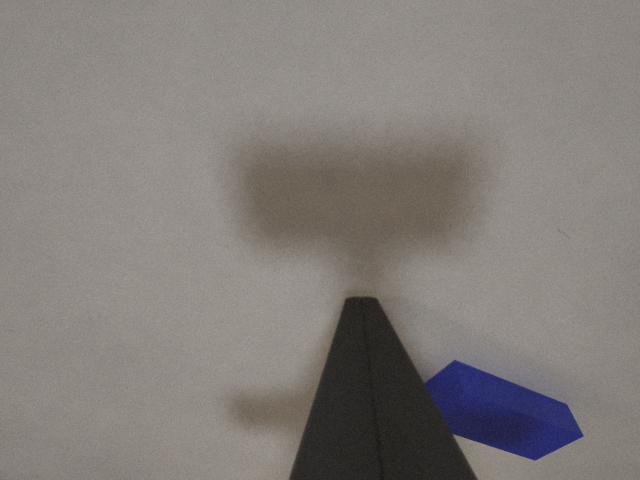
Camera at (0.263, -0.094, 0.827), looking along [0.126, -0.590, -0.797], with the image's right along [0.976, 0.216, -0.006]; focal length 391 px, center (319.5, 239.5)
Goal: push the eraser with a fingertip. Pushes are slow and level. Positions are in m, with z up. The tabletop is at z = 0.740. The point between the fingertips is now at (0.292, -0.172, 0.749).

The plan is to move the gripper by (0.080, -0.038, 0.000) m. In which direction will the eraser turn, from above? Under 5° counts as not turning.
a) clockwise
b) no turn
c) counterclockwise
b

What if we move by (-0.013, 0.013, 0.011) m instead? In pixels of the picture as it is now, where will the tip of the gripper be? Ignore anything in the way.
(325, 288)

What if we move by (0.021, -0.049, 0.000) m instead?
(377, 402)

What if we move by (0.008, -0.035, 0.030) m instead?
(361, 468)
